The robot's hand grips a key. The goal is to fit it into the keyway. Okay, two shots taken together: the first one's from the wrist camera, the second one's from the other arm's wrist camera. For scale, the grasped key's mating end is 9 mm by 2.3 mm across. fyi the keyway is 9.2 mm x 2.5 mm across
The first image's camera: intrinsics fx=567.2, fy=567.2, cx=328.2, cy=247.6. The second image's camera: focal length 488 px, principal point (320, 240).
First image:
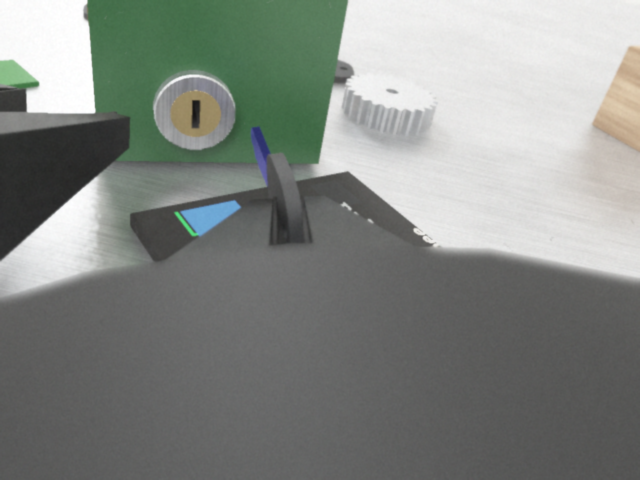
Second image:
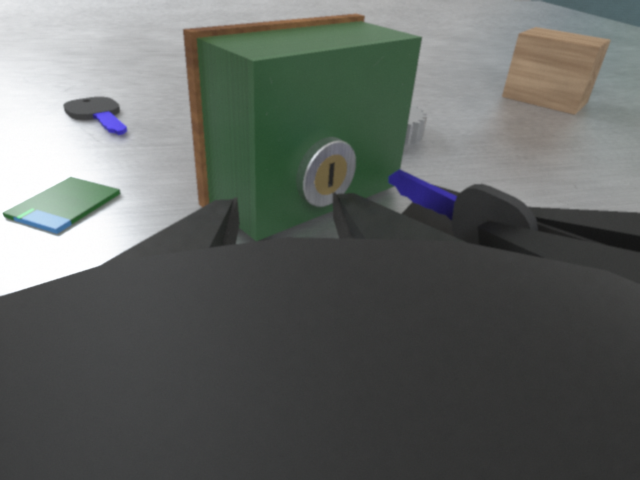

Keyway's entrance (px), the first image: (195, 114)
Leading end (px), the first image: (254, 136)
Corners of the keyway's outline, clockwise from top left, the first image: (192, 99), (200, 100), (199, 128), (191, 128)
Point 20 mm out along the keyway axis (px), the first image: (203, 145)
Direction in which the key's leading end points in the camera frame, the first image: [-0.28, -0.60, 0.75]
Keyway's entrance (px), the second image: (331, 175)
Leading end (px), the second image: (390, 178)
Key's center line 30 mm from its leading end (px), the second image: (463, 214)
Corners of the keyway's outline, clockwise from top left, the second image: (329, 163), (334, 161), (332, 186), (327, 187)
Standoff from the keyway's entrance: 13.6 mm
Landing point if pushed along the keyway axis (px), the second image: (363, 164)
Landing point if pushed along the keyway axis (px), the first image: (247, 116)
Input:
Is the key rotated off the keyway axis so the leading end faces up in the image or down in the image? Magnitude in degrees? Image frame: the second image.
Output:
0°
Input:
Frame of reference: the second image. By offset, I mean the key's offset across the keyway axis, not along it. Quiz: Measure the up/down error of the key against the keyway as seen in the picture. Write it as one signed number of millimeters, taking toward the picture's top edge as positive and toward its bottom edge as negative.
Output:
+8.6 mm
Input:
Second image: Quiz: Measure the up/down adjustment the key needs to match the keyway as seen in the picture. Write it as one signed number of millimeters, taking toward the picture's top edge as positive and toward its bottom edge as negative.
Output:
-8.6 mm
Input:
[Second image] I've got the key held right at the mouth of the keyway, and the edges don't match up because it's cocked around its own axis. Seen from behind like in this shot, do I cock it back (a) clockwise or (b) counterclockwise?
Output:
a
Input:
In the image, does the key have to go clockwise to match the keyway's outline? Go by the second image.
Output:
Yes.
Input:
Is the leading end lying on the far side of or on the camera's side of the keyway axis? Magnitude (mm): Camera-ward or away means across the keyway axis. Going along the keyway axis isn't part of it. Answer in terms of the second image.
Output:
Far side, 12.9 mm
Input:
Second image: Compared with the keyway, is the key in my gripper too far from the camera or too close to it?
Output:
It's too far from the camera.
